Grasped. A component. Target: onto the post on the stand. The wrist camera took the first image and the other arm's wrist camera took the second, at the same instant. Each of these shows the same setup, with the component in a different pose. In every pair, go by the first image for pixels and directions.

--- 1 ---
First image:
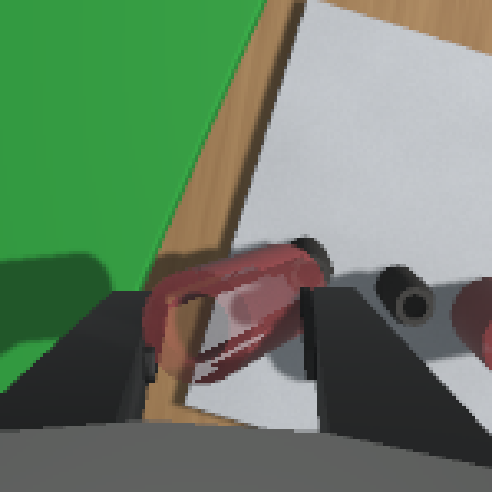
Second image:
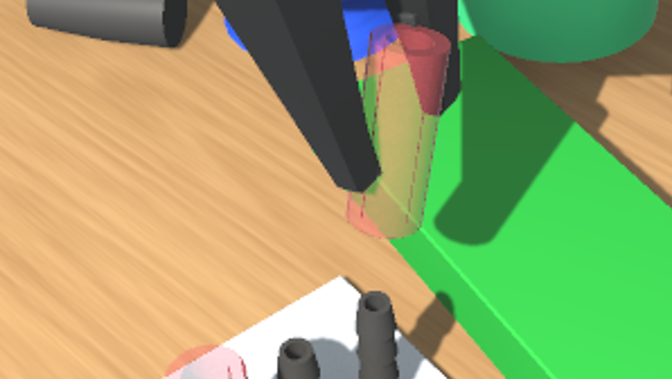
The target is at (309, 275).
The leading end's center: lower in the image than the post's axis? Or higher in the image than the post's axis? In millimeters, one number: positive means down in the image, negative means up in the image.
0
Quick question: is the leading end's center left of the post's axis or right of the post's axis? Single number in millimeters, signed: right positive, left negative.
-5
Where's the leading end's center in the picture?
(280, 290)
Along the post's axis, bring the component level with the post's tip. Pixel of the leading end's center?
(279, 277)

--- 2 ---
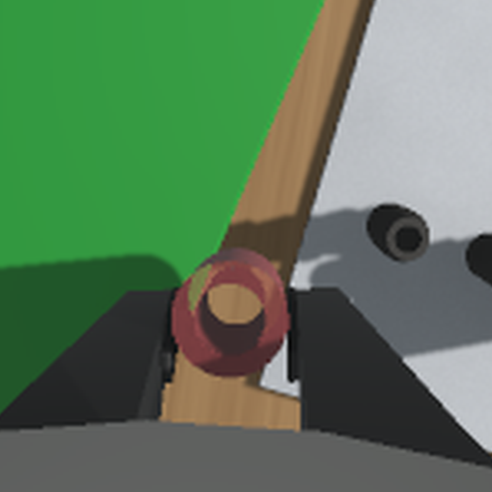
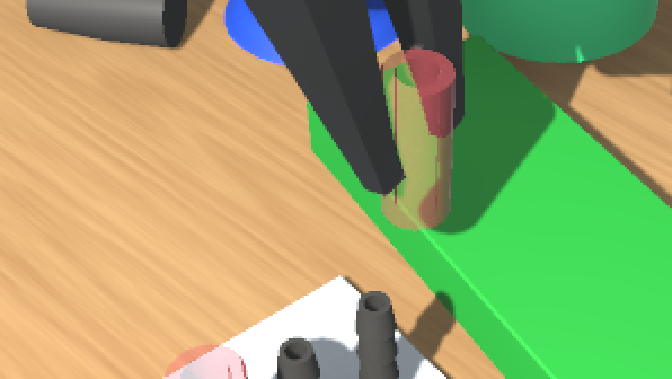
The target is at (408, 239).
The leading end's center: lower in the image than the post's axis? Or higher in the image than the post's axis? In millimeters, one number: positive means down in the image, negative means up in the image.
8
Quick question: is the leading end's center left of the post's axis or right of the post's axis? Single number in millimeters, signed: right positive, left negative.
-25
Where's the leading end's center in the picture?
(236, 295)
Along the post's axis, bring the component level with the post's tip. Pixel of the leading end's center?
(236, 295)

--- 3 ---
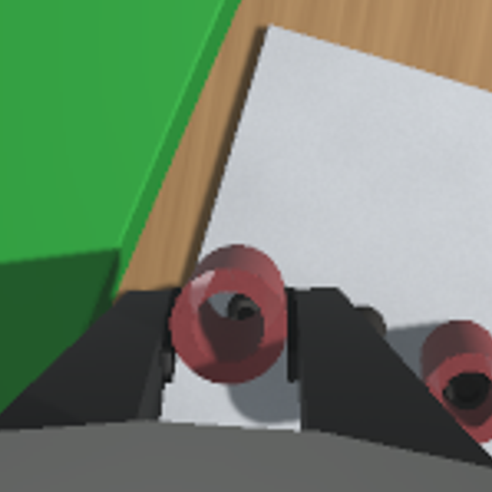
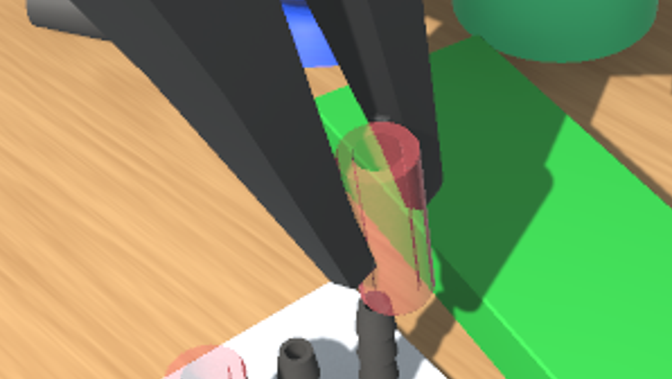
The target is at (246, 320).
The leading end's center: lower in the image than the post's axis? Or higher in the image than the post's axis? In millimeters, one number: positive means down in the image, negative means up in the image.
-5
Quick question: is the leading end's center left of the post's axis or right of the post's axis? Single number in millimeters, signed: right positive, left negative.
0
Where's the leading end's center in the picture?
(237, 291)
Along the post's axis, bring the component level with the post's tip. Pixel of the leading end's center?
(243, 285)
